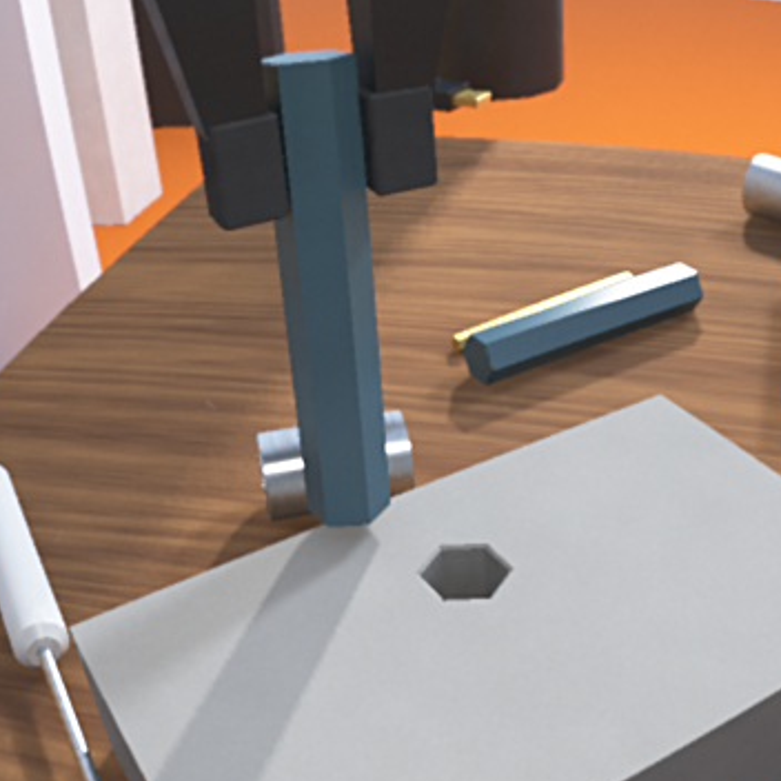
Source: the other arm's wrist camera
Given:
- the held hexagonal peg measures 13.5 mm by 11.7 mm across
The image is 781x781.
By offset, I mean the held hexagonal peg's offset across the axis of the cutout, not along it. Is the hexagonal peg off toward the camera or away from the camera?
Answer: away from the camera
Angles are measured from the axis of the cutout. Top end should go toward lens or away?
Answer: toward
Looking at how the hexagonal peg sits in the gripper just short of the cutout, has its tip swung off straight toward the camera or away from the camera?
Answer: Its tip has swung 5.9° toward the camera.
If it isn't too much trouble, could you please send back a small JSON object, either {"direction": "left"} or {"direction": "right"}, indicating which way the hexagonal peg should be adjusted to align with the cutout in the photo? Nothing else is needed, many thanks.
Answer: {"direction": "right"}
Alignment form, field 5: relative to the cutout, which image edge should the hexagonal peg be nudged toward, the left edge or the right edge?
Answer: Right edge
